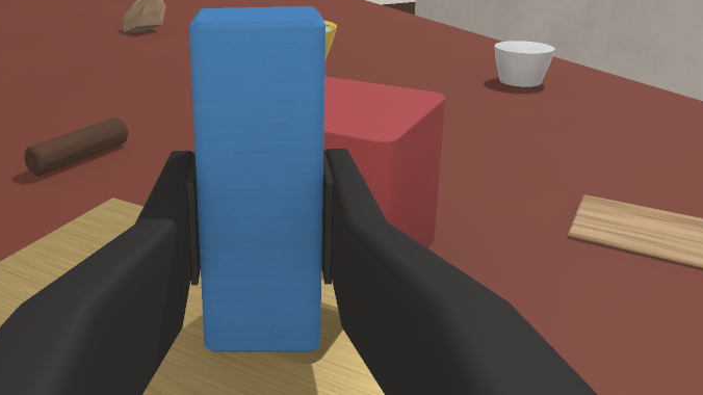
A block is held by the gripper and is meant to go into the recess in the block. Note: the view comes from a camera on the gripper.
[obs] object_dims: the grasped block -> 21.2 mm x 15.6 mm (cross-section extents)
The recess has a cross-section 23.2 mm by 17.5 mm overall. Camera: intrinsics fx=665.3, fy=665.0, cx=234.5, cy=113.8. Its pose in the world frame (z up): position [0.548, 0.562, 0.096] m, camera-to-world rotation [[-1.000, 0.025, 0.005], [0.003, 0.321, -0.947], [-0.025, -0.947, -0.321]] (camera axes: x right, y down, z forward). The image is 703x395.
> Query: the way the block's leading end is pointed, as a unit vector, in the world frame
[0.00, 0.01, -1.00]
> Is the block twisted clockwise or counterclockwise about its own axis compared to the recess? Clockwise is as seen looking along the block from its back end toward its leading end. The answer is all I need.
Counterclockwise
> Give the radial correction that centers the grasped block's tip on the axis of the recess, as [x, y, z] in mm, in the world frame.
[-3.3, -3.0, 0.0]
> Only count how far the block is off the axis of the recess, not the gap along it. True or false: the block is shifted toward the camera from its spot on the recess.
True
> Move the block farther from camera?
Yes
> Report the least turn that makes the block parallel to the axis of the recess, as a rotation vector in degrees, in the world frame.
[-1, 0, 0]
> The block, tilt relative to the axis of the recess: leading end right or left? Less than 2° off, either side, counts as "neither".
neither
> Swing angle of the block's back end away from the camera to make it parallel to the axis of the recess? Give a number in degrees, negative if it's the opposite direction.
-1
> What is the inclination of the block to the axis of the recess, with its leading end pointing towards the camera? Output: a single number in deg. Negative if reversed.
1
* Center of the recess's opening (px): [278, 319]
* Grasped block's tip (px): [261, 328]
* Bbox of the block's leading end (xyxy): [208, 307, 315, 351]
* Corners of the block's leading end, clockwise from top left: [213, 307], [309, 307], [315, 351], [208, 351]
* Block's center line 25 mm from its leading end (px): [260, 209]
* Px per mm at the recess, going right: 5.1
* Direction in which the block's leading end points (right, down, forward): [0.03, 0.95, 0.31]
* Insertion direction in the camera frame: [0.03, 0.95, 0.32]
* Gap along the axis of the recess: 0.2 mm
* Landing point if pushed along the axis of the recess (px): [261, 329]
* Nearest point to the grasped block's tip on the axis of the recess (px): [278, 318]
